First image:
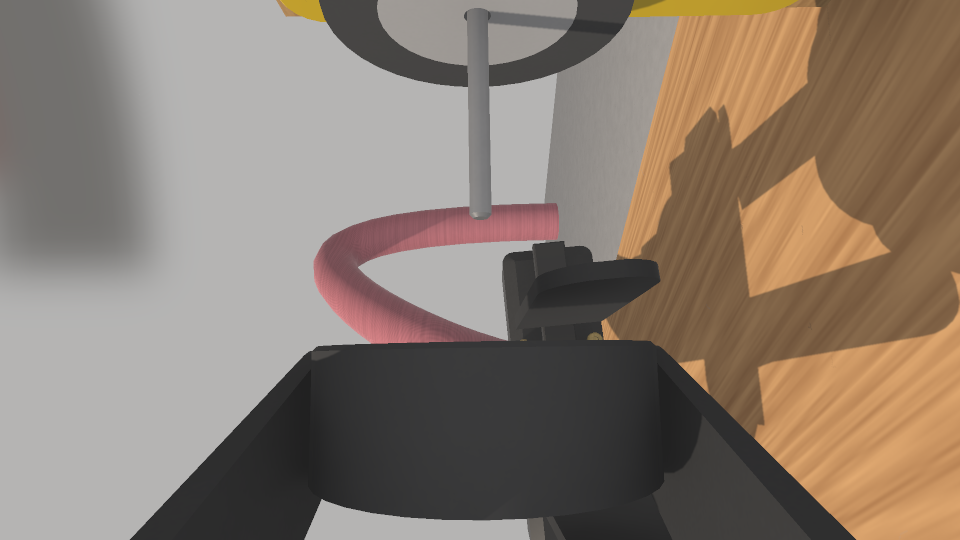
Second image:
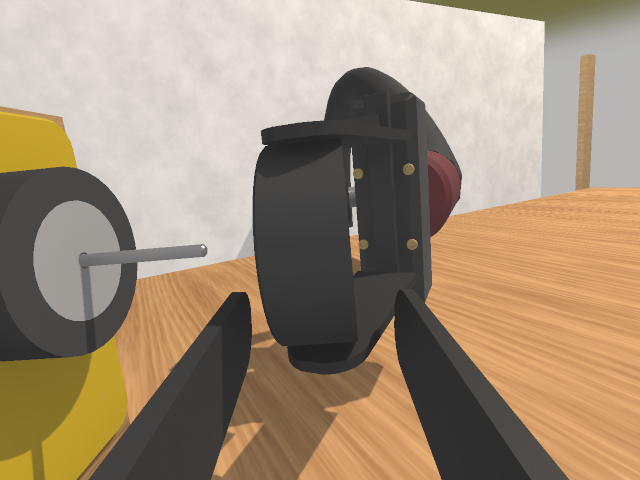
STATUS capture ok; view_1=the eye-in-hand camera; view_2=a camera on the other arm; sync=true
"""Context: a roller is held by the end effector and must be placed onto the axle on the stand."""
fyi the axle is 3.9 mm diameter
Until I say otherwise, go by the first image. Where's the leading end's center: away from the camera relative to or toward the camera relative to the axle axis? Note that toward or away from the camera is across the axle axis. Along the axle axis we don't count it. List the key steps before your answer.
The first image: leading end at [483, 344], axle at [480, 218]
The second image: leading end at [277, 245], axle at [205, 250]
Let g be the gap along the axis, d the offset away from the first image's camera, and s the offset to the right in the first image
s ≈ 0.1 mm
In the first image it looks 22.1 mm out along the axis: 0.97 g + 0.23 d = 22.1
In the second image it looks 20.5 mm out along the axis: 0.93 g - 0.36 d + 0.07 s = 20.5
Solving: g = 22.5 mm, d = 1.2 mm
Final answer: Away
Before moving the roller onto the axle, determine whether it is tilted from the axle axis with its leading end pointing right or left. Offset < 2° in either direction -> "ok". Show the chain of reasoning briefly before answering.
Leading end at [483, 344]
20 mm back along its center line: [485, 462]
If it were straight, that would be at [485, 462]
The difference has a component of 0.0 px right
At about 5.87 px/mm, that's 0.0 / 5.87 = 0.0 mm
Its tail end leans asin(0.0 / 20) = 0° that way
Final answer: ok
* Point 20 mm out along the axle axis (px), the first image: [482, 330]
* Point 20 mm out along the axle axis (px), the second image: [270, 244]
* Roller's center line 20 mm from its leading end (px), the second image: [344, 240]
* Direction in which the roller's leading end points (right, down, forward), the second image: [-0.99, 0.08, 0.07]
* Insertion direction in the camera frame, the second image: [-0.99, 0.08, 0.07]
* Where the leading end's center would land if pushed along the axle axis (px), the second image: [204, 251]
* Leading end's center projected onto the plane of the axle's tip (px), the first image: [481, 219]
